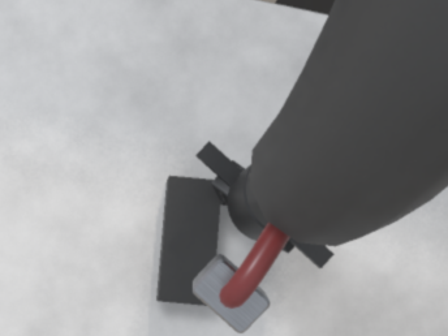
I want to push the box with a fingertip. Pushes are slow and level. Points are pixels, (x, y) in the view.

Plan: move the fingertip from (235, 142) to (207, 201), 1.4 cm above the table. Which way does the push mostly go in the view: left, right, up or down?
down

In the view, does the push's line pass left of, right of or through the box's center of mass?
Through it

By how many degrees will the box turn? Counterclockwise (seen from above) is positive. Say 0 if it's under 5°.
0
